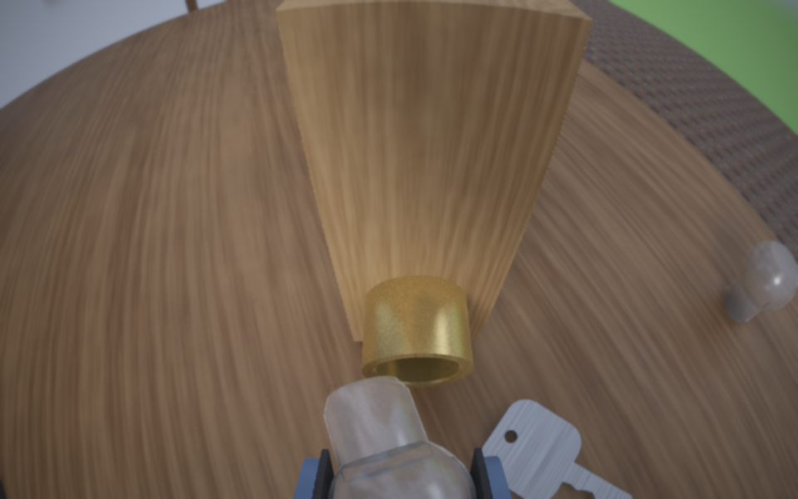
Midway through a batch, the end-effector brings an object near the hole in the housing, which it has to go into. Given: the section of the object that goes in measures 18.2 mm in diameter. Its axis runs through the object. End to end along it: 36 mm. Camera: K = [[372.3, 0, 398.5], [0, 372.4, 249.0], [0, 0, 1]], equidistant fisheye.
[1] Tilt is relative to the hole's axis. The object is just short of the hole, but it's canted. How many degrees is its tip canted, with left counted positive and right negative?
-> +18°
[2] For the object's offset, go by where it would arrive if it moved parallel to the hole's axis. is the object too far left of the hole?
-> yes
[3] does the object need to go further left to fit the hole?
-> no
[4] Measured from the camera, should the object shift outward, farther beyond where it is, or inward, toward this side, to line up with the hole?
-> Outward
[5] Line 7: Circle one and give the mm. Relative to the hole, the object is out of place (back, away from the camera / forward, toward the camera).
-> Forward, toward the camera, 5.0 mm
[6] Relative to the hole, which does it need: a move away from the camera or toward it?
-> away
